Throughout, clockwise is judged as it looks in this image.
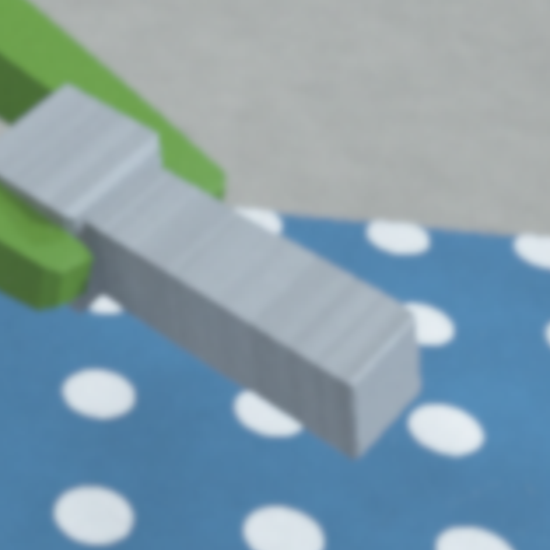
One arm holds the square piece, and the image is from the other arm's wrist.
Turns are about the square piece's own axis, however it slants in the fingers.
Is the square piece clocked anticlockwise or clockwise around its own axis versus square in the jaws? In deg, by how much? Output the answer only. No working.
17° anticlockwise
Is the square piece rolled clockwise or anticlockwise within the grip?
anticlockwise
